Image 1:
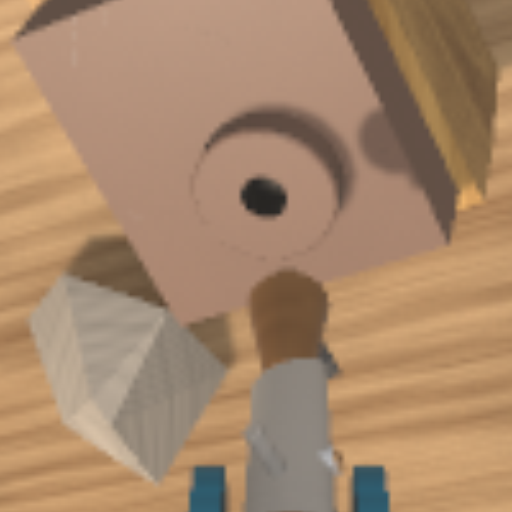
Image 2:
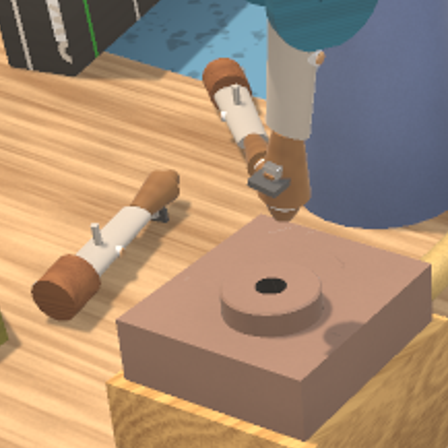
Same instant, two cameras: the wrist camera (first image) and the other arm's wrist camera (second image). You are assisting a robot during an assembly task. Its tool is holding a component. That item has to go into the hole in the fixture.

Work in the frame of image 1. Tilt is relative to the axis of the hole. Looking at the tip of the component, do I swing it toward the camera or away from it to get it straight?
Toward
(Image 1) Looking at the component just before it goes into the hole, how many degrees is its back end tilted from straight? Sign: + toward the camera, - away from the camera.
+4°
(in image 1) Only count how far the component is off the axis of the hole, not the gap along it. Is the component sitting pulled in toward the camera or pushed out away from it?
Pulled in toward the camera, 2 mm.
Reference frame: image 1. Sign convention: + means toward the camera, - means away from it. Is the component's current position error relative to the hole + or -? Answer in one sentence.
The error is +.
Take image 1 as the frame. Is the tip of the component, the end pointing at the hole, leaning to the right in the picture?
No
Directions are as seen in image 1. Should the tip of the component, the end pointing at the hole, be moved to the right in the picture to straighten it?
Yes
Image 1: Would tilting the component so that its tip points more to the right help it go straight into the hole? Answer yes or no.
yes
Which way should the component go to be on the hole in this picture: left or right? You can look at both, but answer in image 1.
left
